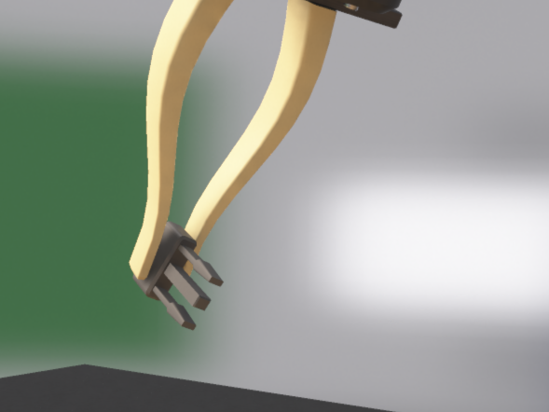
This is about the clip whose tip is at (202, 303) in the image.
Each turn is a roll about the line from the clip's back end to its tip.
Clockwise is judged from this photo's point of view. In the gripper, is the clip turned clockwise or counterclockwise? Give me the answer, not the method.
clockwise

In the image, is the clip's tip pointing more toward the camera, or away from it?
toward

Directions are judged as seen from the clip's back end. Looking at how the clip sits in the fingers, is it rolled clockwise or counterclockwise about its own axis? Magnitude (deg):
counterclockwise, 16°

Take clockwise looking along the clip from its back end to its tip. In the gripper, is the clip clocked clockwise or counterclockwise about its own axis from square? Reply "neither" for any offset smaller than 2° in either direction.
counterclockwise

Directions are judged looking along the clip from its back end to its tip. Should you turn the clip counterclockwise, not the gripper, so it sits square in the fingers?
no
